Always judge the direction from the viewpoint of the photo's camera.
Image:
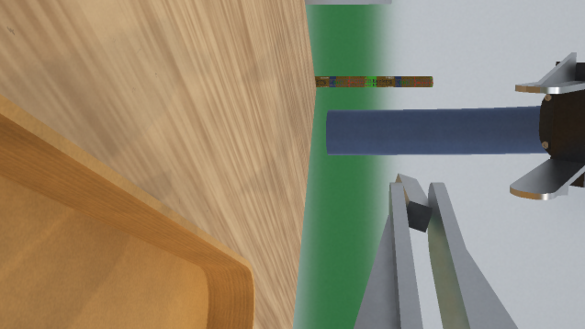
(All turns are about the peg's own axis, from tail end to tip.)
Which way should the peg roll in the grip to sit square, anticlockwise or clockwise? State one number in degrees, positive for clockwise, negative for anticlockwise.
-19
